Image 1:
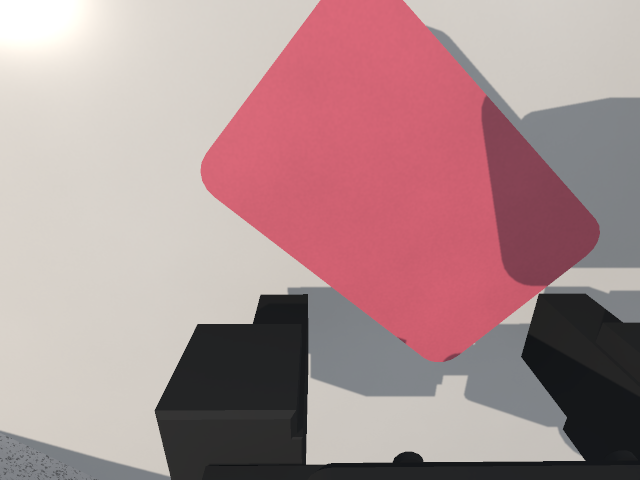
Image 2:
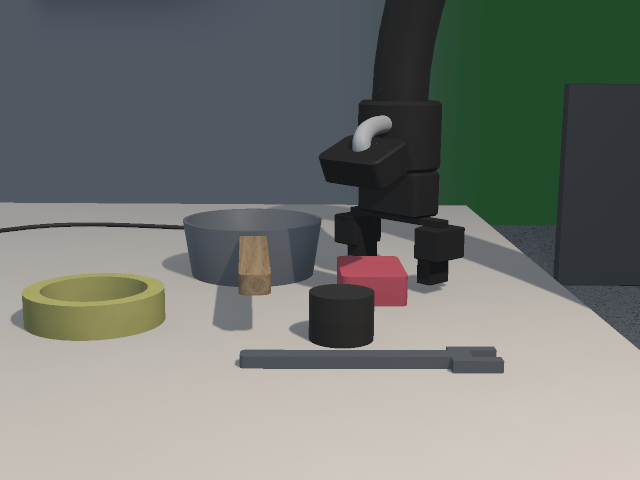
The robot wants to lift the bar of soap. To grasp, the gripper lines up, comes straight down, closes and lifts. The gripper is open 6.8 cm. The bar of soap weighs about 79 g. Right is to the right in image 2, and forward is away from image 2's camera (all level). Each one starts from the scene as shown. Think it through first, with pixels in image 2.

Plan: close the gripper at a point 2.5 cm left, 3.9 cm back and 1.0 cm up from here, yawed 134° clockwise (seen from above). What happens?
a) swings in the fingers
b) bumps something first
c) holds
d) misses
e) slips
Open fingertips: (328, 271) and (411, 272)
Their height above the table: 1.9 cm
Way in: clear.
The fingers overlap it by 0.5 cm from their tips.
Width at the pads: 5.2 cm
Once gripped, the pads press on it head-on.
Weight: about 79 g
Center of mass: (370, 279), 0.1 cm horizontally from the middle of where it's gripped
The pads can hold that.
Answer: c

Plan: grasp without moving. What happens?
Open fingertips: (367, 267) and (426, 280)
Their height above the table: 0.9 cm
Way in: clear.
The fingers overlap it by 1.5 cm from their tips.
They meet a corner or a slope.
That's too steep for friction to hold.
Answer: It slips out as the fingers close.

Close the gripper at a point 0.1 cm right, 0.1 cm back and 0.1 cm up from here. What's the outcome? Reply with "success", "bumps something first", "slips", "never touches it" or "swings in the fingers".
Open fingertips: (368, 266) and (427, 279)
Their height above the table: 1.0 cm
Way in: clear.
The fingers overlap it by 1.4 cm from their tips.
They meet a corner or a slope.
That's too steep for friction to hold.
Answer: slips

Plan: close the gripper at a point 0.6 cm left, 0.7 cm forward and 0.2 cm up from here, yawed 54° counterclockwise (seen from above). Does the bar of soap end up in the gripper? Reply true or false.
Open fingertips: (349, 270) and (425, 269)
Their height above the table: 1.1 cm
Way in: a finger hits the bar of soap at (349, 256).
Answer: false

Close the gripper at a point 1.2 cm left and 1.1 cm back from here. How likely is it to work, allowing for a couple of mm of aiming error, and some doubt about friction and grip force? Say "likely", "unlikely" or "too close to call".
Open fingertips: (354, 269) and (413, 283)
Their height above the table: 0.9 cm
Way in: a finger hits the bar of soap at (403, 267).
Answer: unlikely
